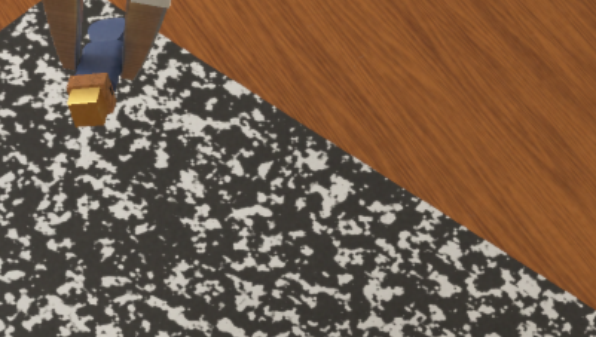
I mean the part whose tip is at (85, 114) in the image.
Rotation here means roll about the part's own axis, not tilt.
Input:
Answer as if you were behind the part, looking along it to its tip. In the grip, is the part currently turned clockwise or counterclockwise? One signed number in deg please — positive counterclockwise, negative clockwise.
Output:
-18
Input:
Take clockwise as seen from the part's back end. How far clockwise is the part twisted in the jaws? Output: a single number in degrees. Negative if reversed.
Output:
18
